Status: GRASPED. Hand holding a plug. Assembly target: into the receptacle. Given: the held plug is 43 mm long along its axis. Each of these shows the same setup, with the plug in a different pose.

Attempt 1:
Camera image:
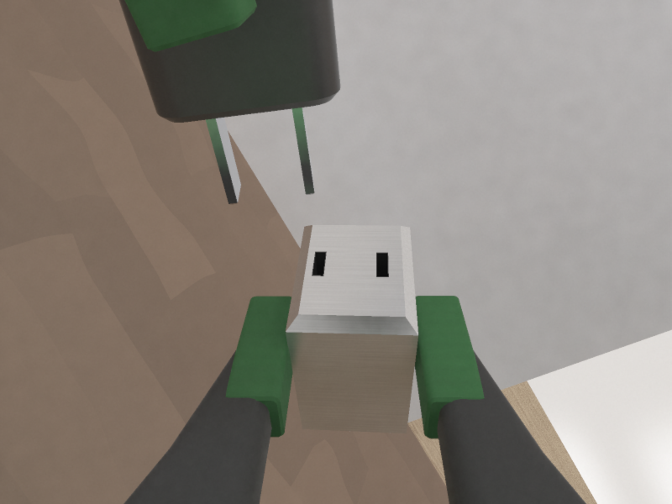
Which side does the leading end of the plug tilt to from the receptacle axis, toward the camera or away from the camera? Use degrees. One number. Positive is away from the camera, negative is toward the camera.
-6
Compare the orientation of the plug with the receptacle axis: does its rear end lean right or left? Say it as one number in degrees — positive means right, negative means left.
-3
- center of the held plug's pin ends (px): (272, 191)
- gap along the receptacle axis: 20.1 mm

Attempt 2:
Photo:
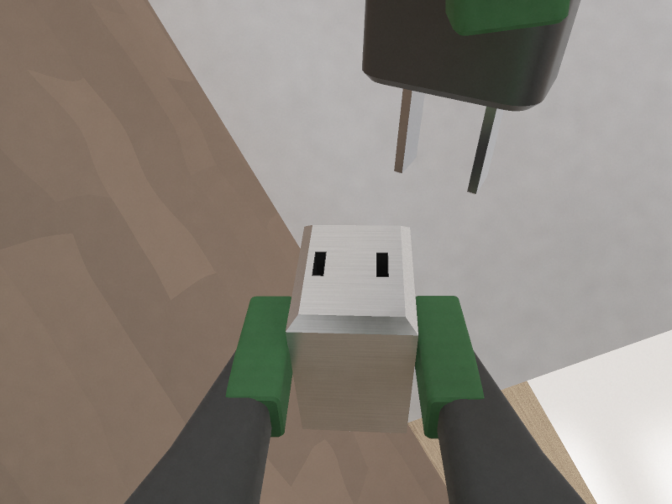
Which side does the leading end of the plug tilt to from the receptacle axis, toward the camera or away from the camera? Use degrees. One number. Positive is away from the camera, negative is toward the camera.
-3
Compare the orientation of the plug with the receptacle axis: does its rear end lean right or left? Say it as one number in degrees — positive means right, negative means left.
3
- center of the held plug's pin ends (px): (439, 175)
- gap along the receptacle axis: 21.0 mm

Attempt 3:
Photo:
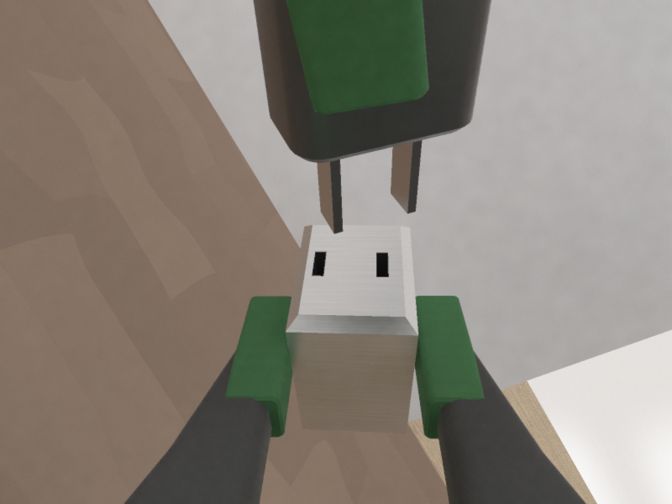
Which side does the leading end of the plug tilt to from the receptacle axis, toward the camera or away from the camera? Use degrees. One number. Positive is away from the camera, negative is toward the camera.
0
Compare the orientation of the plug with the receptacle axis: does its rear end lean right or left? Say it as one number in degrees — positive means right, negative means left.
0
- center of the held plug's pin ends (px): (367, 213)
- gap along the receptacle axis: 18.1 mm

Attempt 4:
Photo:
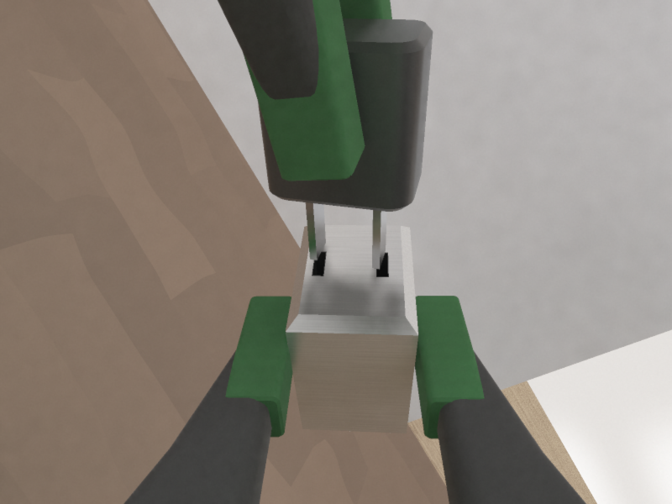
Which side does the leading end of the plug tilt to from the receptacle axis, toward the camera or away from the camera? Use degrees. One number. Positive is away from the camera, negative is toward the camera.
-6
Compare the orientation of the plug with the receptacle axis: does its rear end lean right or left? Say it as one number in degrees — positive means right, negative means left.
0
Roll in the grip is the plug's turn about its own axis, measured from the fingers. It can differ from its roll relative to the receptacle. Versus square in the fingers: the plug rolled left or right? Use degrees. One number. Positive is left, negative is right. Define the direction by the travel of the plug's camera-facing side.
0
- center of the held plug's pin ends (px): (348, 256)
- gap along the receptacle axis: 0.6 mm

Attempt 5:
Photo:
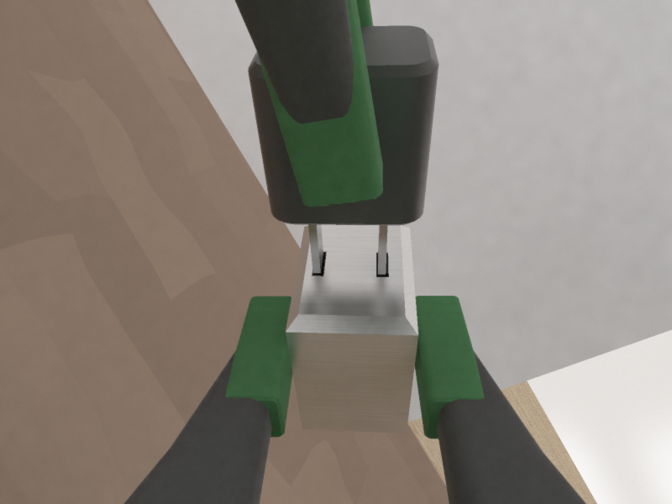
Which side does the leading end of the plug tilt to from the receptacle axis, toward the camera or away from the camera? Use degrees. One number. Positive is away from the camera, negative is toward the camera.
0
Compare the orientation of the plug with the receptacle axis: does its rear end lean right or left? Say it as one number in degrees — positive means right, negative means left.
0
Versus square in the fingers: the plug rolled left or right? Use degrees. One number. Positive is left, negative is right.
0
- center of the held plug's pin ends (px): (349, 263)
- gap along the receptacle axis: 0.1 mm

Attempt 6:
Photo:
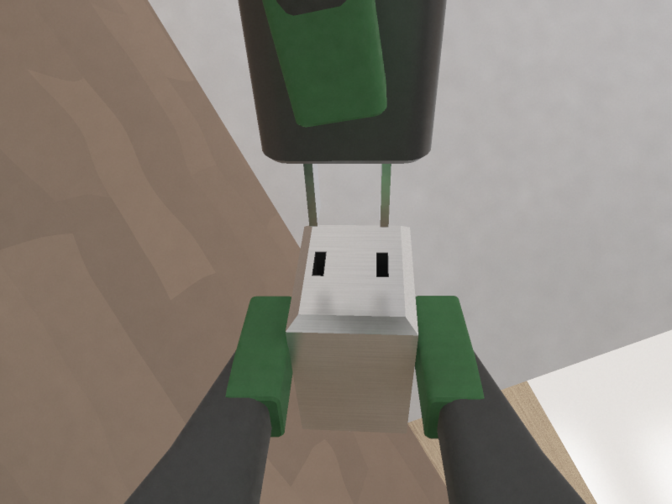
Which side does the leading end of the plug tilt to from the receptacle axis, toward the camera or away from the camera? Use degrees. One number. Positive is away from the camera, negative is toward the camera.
0
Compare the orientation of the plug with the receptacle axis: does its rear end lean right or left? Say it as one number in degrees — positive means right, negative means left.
0
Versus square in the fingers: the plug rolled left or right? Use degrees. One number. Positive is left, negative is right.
0
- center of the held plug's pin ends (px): (349, 217)
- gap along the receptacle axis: 11.8 mm
